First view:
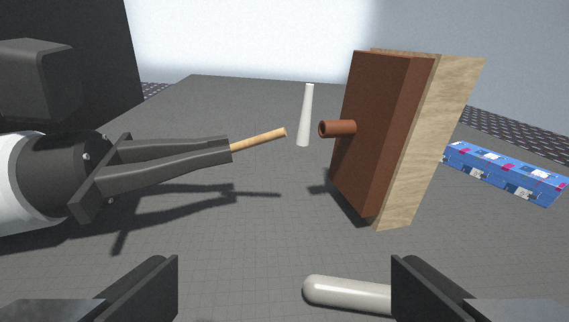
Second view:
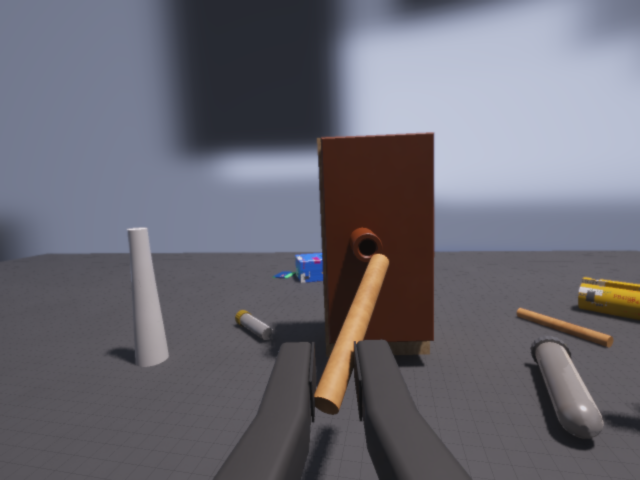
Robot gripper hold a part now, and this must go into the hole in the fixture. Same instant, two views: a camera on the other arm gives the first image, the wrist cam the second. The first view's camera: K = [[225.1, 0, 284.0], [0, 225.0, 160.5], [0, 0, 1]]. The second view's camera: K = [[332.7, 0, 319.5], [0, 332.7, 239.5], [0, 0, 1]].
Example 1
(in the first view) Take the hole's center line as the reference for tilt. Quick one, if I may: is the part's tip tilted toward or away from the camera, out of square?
Toward
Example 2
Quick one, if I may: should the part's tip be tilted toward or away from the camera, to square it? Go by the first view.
Away
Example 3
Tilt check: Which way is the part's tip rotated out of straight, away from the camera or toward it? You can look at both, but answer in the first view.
The tip is rotated 30° toward the camera.
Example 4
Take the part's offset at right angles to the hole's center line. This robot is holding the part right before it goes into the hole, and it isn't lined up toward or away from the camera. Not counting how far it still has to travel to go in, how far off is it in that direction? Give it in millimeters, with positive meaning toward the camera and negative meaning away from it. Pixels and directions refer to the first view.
+1 mm
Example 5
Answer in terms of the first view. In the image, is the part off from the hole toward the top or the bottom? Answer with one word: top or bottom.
bottom
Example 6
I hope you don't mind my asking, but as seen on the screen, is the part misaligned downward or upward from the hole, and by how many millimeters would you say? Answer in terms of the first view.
Downward, 1 mm
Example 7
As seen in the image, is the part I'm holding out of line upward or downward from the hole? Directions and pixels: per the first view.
downward
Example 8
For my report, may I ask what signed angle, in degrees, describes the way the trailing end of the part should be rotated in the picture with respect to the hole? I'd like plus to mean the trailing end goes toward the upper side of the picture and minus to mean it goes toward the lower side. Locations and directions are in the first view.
+15°
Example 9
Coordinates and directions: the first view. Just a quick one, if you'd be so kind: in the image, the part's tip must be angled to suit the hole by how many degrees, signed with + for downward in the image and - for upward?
+15°
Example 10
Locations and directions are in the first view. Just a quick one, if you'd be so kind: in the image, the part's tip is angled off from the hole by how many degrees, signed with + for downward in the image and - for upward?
-15°
